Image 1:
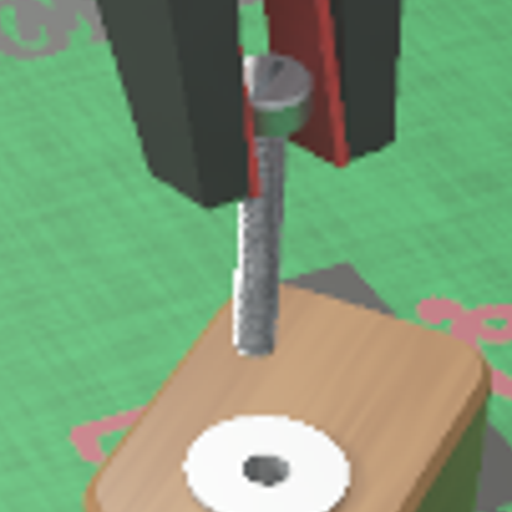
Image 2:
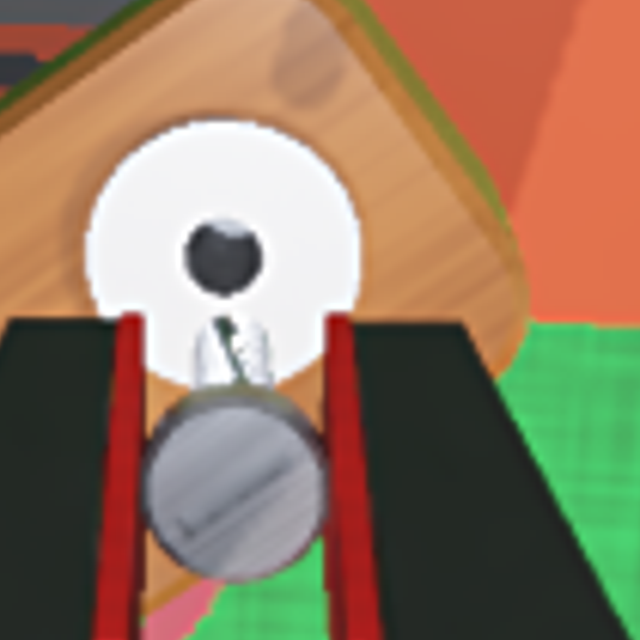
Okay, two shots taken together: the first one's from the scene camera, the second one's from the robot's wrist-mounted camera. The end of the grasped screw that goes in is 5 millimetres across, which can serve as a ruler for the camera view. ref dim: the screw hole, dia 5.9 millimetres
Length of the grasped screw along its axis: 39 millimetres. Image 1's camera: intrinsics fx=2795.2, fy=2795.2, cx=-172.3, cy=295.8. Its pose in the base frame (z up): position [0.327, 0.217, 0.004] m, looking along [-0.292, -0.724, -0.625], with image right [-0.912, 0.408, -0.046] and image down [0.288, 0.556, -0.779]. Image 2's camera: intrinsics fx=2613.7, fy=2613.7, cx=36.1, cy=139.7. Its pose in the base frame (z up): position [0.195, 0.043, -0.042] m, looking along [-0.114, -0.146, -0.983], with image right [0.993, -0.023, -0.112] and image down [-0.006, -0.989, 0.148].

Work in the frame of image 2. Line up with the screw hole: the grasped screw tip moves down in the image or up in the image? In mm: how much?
Up, 2.3 mm
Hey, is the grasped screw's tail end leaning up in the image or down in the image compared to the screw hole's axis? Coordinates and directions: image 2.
Up
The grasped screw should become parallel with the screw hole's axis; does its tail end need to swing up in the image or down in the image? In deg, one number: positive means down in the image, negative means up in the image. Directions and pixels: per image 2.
2.6
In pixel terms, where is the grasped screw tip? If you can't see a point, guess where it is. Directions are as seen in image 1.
(255, 344)
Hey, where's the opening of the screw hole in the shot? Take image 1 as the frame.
(266, 469)
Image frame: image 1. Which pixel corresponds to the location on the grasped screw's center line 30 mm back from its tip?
(264, 144)
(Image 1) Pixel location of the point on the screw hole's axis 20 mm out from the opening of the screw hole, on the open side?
(276, 341)
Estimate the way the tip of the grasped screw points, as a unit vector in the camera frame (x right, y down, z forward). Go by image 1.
[0.07, 0.74, 0.67]
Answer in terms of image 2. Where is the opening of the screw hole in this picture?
(223, 257)
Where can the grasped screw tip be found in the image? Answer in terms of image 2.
(232, 348)
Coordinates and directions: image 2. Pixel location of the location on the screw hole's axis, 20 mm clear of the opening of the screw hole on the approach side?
(210, 317)
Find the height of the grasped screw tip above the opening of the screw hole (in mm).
18.3 mm
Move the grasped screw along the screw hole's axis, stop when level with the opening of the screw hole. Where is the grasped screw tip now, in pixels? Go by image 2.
(242, 289)
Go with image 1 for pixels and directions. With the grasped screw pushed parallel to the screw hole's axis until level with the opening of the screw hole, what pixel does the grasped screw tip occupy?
(247, 461)
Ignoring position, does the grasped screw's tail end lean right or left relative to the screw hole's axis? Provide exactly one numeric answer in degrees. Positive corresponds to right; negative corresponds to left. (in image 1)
-0.6
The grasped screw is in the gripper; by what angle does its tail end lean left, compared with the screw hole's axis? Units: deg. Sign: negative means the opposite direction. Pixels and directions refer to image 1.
0.6
